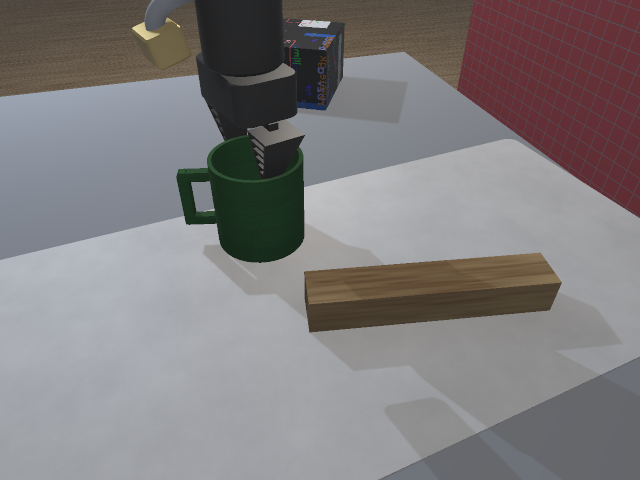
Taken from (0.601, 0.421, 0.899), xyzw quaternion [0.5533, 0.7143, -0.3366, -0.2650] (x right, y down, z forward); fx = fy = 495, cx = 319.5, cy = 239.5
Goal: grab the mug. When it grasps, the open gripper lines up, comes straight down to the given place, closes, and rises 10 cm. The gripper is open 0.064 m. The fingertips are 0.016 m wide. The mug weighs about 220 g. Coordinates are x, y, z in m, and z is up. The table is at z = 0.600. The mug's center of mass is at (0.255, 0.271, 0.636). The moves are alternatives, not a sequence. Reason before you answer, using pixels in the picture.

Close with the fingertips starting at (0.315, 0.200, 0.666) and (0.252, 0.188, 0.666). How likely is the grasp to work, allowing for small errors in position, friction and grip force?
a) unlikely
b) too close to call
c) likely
Open fingertips: (142, 201) and (166, 161)
Their height above the table: 0.066 m
Way in: clear.
Between the pads: nothing. They close 0.010 m to the side of it.
Answer: a

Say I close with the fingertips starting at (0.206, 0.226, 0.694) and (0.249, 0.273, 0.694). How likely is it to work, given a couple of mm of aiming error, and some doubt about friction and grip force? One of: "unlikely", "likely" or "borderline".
Open fingertips: (221, 117) and (252, 145)
Their height above the table: 0.094 m
Way in: clear.
Between the pads: nothing. They close 0.009 m short of it.
Answer: unlikely

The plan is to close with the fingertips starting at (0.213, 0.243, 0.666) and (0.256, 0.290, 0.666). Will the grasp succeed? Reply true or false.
Open fingertips: (238, 149) and (270, 180)
Their height above the table: 0.066 m
Way in: clear.
The fingers overlap it by 0.020 m from their tips.
Width at the pads: 0.008 m
Once gripped, the pads press on it about 10° from head-on.
Weight: about 220 g
Center of mass: (253, 204), 0.037 m horizontally from the middle of where it's gripped
The pads can hold that.
Answer: true

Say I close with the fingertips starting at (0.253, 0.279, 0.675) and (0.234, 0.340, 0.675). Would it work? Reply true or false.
Open fingertips: (258, 167) and (332, 165)
Their height above the table: 0.075 m
Way in: clear.
The fingers overlap it by 0.010 m from their tips.
Width at the pads: 0.004 m
Once gripped, the pads press on it about 5° from head-on.
Weight: about 220 g
Center of mass: (253, 204), 0.045 m horizontally from the middle of where it's gripped
The pads can hold that.
Answer: true

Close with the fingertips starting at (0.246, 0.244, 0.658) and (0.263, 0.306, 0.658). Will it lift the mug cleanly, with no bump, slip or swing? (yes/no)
Open fingertips: (227, 174) and (286, 194)
Their height above the table: 0.058 m
Way in: a finger hits the mug at (215, 150).
Answer: no
